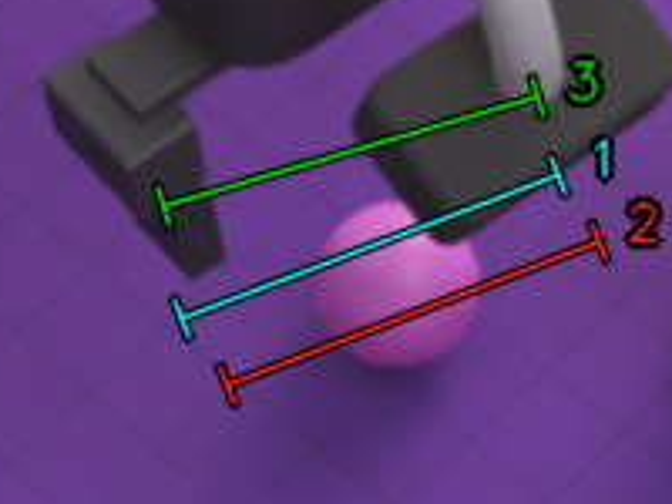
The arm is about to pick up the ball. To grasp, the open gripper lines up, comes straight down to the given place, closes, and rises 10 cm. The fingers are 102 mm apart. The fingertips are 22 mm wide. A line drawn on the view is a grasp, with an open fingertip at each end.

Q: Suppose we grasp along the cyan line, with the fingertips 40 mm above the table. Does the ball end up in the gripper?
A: No.
